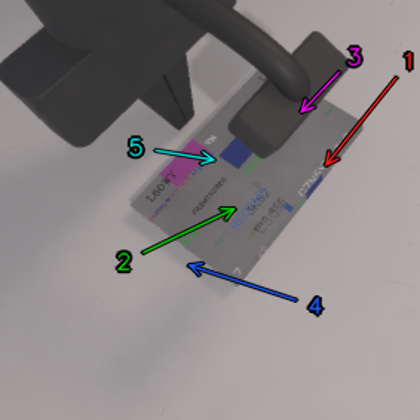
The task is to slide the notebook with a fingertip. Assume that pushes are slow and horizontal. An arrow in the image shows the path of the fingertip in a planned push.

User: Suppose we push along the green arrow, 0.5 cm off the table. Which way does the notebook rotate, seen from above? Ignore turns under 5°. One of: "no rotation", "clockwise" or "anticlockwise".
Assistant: anticlockwise
